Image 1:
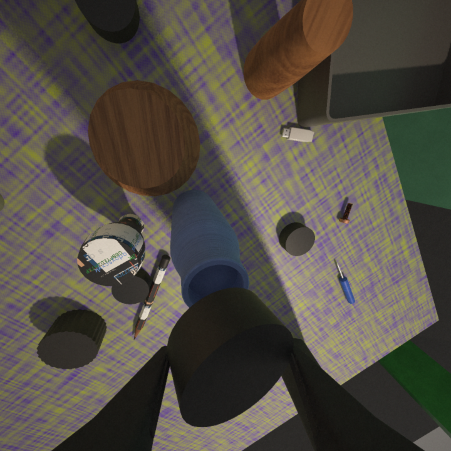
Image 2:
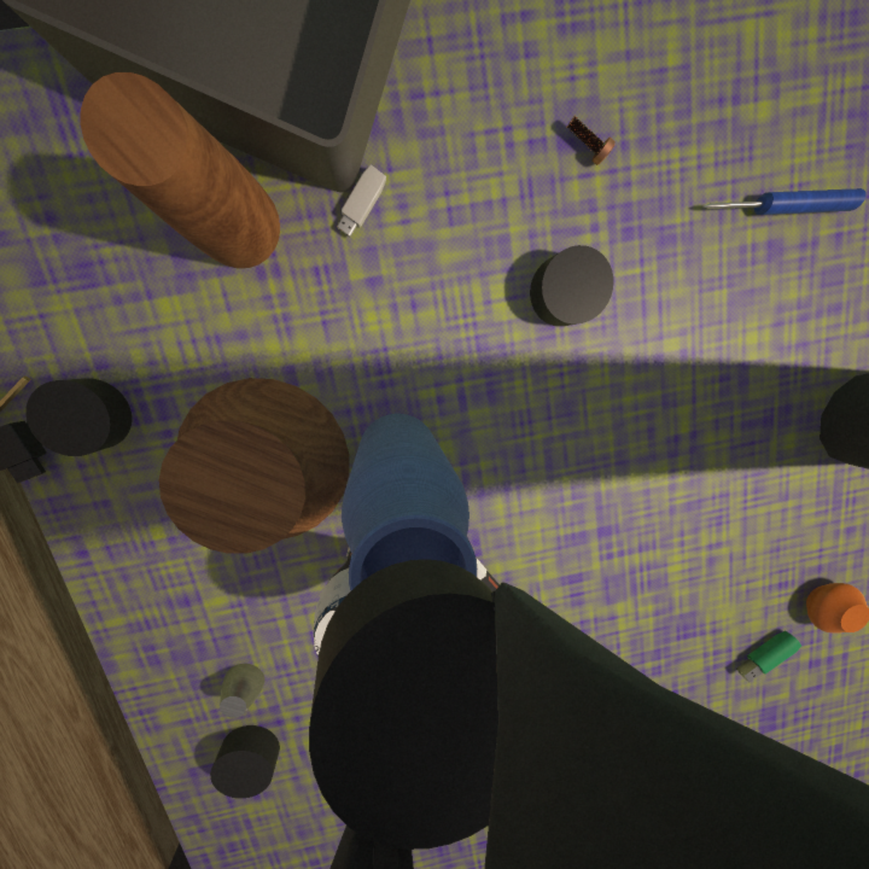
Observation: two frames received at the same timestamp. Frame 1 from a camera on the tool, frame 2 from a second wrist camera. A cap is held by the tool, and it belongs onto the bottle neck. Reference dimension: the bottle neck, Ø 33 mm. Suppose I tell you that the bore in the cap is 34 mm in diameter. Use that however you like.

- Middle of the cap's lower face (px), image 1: (219, 331)
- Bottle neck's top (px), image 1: (216, 289)
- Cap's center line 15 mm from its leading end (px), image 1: (240, 370)
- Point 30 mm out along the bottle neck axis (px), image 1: (233, 348)
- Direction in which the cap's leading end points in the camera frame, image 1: [-0.42, -0.34, 0.84]
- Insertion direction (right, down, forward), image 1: [-0.19, -0.37, 0.91]
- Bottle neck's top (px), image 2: (414, 576)
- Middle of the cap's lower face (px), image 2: (418, 656)
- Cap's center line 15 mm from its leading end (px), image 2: (436, 710)
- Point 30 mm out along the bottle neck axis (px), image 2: (426, 674)
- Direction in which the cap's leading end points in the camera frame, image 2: [-0.19, 0.01, 0.98]
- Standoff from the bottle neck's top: 2.2 cm
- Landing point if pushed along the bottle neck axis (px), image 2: (410, 588)
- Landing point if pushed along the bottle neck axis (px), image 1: (209, 291)
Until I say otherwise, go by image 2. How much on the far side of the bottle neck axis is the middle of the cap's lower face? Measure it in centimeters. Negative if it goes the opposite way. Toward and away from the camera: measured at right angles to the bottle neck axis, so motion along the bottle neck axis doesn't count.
0.3
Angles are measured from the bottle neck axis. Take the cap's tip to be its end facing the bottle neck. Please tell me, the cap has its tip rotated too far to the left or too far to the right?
Too far to the left.
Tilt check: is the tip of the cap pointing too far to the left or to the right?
left
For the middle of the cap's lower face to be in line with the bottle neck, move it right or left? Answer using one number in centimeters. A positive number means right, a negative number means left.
0.1
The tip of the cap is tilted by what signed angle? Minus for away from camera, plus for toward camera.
-12°
